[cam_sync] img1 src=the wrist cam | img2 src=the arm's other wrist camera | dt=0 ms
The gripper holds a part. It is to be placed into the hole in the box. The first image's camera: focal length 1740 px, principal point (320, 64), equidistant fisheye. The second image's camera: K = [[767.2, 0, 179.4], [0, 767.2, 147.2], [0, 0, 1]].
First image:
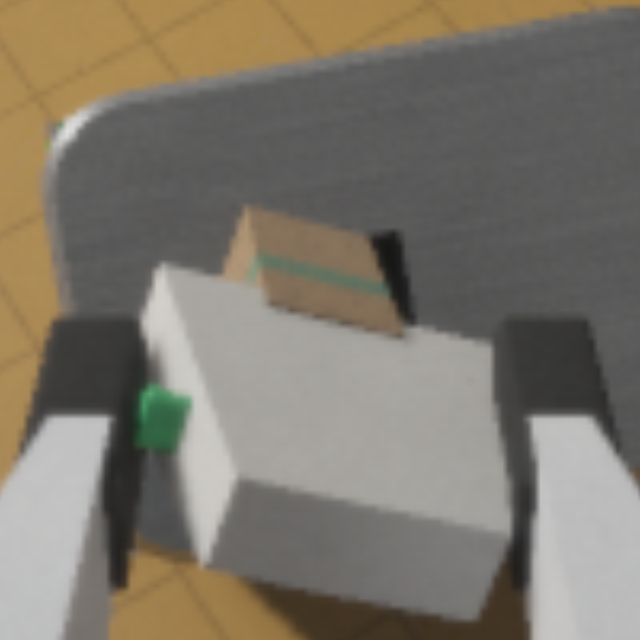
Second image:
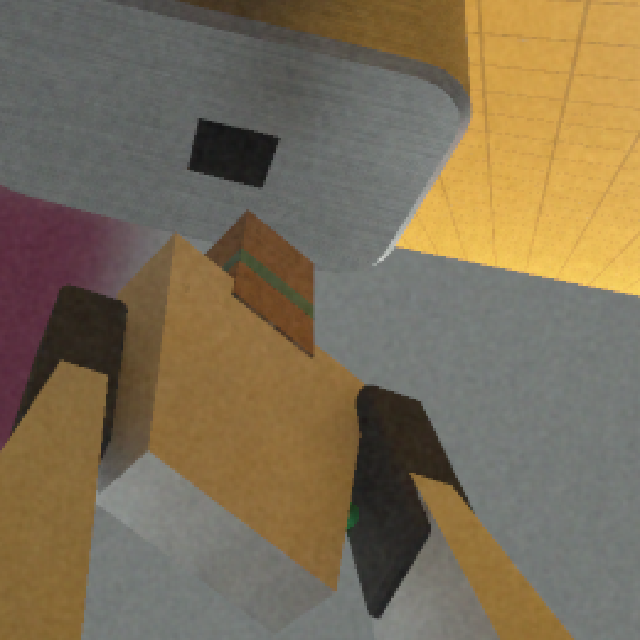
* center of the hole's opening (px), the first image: (351, 298)
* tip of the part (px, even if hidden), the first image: (284, 267)
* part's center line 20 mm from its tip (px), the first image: (309, 363)
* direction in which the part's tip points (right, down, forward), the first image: [-0.12, -0.29, 0.95]
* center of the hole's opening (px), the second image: (231, 154)
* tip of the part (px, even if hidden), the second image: (253, 255)
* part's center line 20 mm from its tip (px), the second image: (242, 339)
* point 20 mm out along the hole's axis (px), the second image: (207, 264)
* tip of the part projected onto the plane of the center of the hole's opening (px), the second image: (266, 180)
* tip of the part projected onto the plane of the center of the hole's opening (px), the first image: (284, 270)
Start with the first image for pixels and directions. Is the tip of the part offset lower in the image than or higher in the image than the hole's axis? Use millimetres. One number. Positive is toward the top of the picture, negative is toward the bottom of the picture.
2.8
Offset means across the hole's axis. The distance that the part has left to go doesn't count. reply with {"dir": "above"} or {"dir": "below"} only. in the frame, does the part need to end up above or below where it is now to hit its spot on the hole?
{"dir": "below"}
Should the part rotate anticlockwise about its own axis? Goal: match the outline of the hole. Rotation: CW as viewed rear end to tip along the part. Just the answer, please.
yes
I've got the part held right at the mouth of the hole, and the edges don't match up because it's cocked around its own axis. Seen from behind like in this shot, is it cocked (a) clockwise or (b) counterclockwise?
a
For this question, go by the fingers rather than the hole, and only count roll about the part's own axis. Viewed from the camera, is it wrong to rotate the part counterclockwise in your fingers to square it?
No
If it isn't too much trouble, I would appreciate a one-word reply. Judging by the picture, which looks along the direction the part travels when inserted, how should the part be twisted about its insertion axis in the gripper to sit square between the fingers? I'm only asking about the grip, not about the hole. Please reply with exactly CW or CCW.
CCW
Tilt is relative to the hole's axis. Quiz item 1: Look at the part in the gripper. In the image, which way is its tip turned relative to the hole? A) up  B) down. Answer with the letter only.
A
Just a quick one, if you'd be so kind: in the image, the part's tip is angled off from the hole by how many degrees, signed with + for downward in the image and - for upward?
-25°
